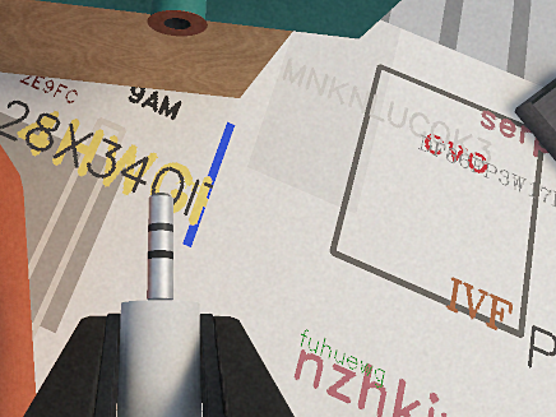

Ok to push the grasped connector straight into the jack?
No. Tilt the grasped connector's rear end 4° to the left and 6° away from the viewer, pivoting on its leading end. Move the grasped connector 1 mm to the right and 4 mm toward the viewer. Then push it straight in.
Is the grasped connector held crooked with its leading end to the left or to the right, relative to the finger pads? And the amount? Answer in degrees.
0°
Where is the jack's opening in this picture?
[177, 23]
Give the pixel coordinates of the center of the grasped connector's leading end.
[160, 194]
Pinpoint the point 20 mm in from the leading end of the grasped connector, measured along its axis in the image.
[159, 356]
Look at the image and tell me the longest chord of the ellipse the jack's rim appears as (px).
27 px
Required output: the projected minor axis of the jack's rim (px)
12 px
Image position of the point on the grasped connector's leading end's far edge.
[160, 196]
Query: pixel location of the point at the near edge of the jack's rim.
[177, 17]
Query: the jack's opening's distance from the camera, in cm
8.8 cm
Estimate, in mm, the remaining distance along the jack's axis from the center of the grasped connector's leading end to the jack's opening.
25 mm
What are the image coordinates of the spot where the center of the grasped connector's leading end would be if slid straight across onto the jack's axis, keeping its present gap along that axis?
[164, 190]
